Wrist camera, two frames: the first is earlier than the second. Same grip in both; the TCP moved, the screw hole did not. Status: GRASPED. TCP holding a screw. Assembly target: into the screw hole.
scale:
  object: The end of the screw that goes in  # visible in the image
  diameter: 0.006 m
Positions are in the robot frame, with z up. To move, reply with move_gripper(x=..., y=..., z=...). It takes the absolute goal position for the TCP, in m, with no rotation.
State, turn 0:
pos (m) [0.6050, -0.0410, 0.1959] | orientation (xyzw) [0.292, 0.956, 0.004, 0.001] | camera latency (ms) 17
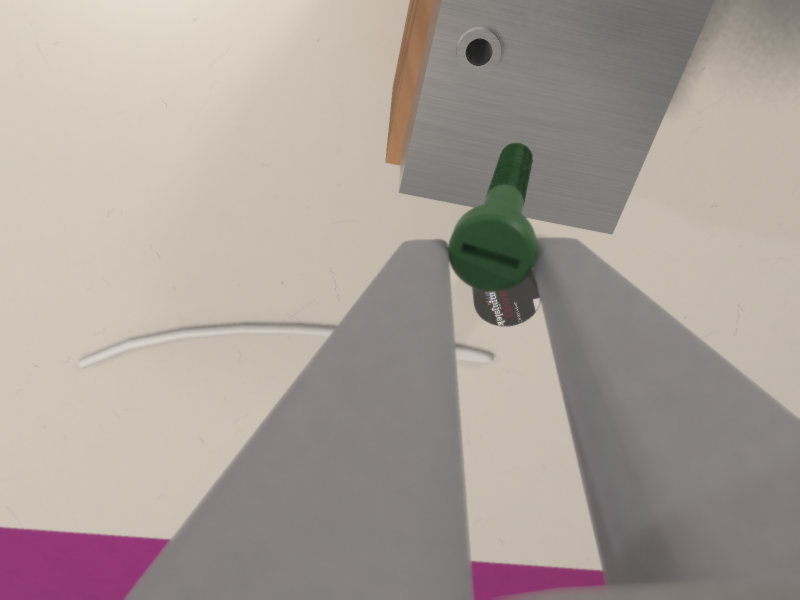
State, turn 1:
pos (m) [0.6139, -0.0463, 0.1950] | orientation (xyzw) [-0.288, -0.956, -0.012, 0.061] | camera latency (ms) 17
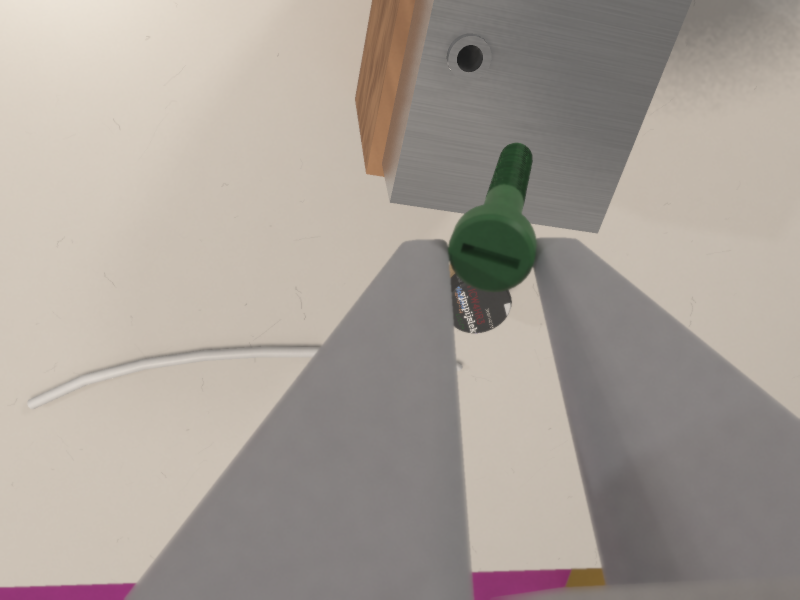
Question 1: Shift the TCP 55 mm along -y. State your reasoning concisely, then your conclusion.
Now at [0.6139, -0.0463, 0.1950]
Move by [0.0000, -0.0550, 0.0000]
x: 0.6139 + 0.0000 = 0.6139
y: -0.0463 - 0.0550 = -0.1013
z: 0.1950 + 0.0000 = 0.1950
Answer: move_gripper(x=0.6139, y=-0.1013, z=0.1950)
